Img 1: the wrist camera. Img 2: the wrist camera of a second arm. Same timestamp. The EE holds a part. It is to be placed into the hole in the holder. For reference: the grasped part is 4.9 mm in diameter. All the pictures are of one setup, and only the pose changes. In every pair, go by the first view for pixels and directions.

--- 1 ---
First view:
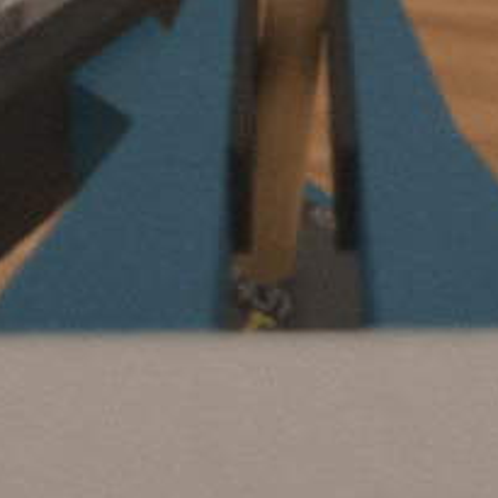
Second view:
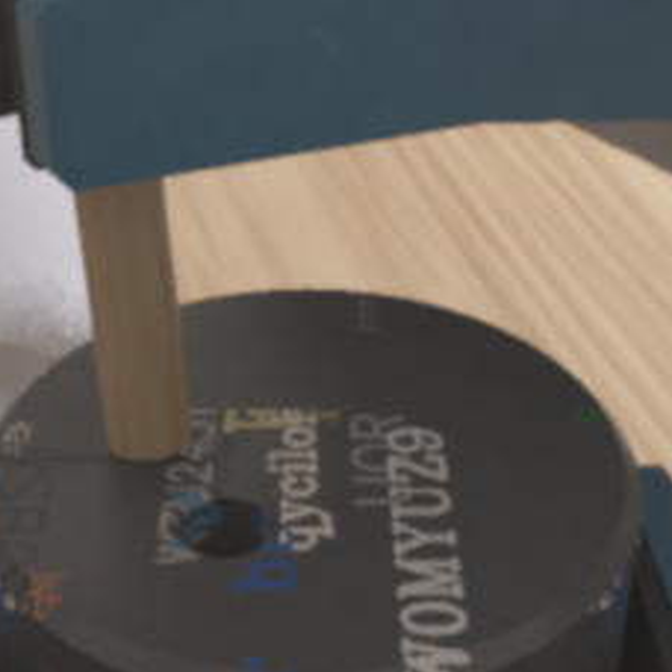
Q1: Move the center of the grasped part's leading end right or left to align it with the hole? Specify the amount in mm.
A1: Left, 7.9 mm
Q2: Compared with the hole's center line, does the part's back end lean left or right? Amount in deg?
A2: Right, 6.0°

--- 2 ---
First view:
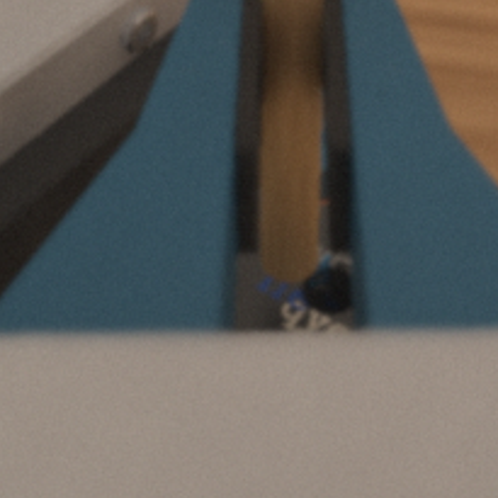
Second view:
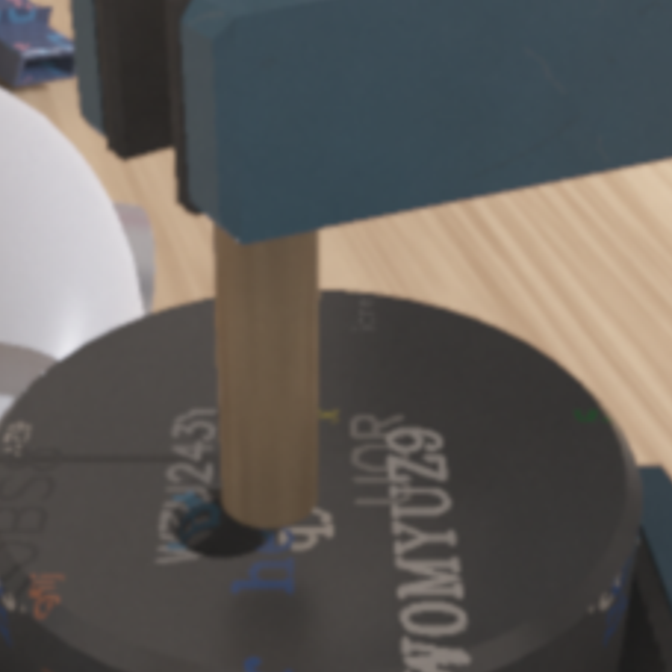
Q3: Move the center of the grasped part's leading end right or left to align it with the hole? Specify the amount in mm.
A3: Right, 3.7 mm
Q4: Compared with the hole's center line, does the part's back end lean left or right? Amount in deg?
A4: 0.0°
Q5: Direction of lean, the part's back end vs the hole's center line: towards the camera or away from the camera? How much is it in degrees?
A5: 0.0°

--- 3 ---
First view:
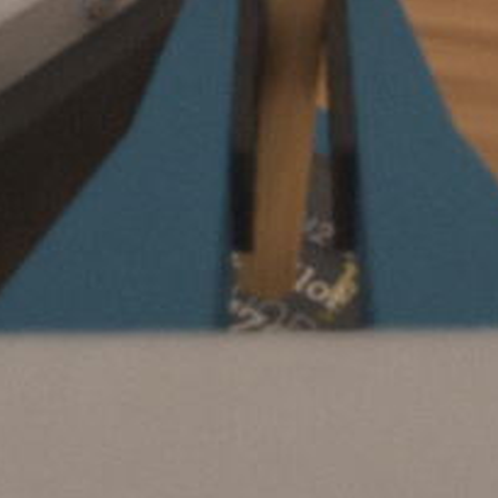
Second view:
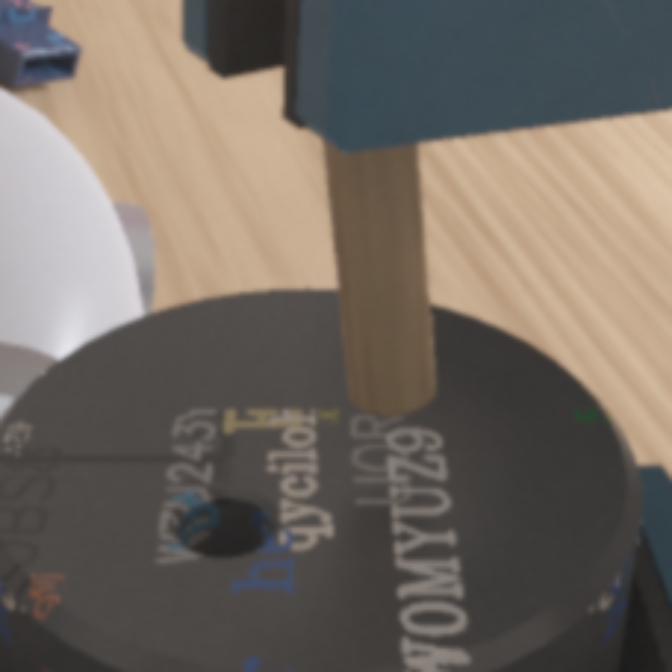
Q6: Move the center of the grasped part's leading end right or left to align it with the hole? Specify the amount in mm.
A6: Right, 0.3 mm
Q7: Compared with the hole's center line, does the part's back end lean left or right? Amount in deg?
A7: Right, 3.9°
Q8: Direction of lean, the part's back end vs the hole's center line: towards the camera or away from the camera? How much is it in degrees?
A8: Away, 4.6°

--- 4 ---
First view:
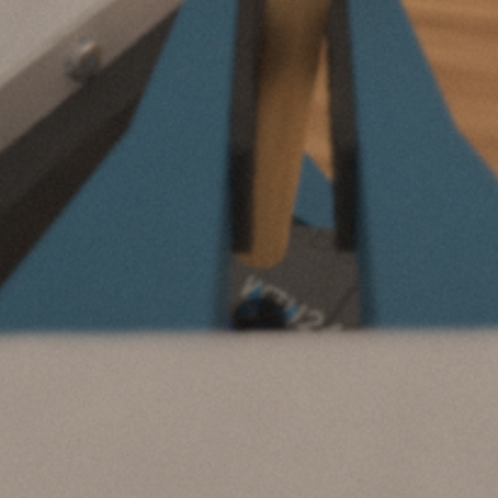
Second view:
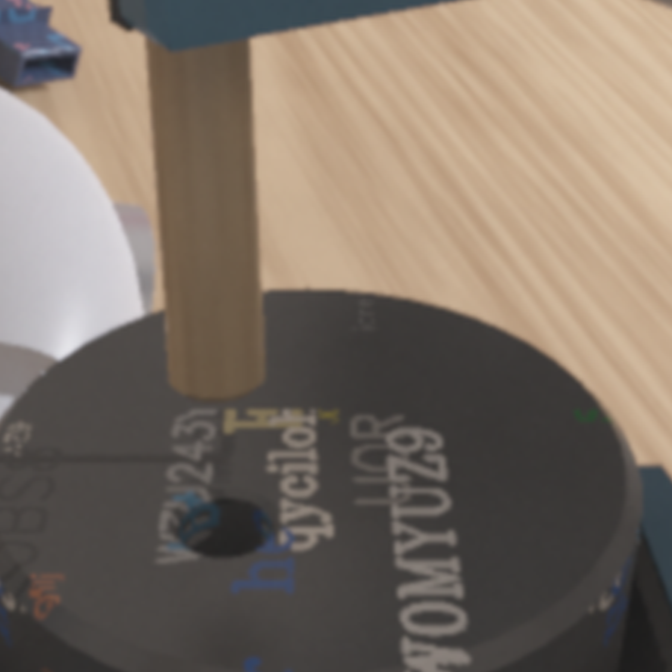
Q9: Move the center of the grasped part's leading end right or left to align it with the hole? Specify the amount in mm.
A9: 0.0 mm
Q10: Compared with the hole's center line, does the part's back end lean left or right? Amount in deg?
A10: Right, 7.2°
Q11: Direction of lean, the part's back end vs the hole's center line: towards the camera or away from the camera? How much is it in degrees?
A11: Towards, 3.3°

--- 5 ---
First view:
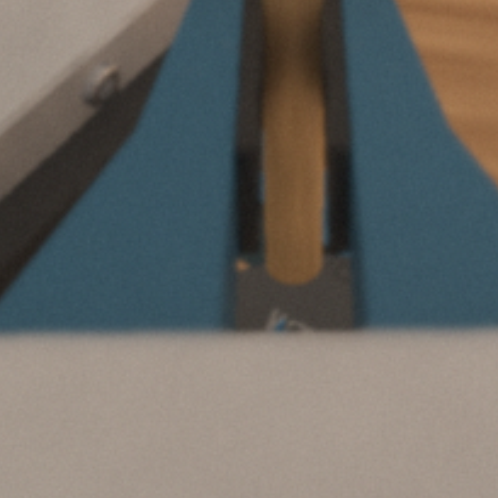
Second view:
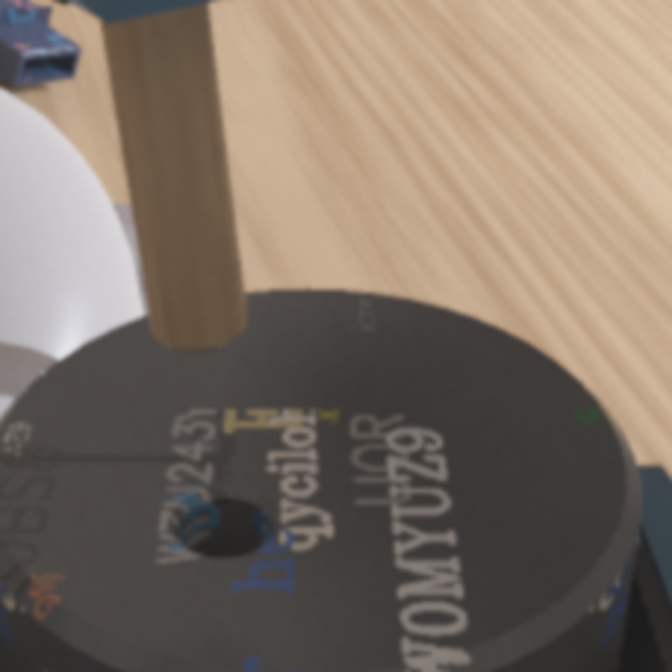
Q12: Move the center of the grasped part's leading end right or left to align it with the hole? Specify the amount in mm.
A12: Left, 1.1 mm
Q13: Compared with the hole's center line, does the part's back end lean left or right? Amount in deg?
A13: Right, 1.0°
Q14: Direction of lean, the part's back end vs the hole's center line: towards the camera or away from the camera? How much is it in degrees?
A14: Away, 5.0°
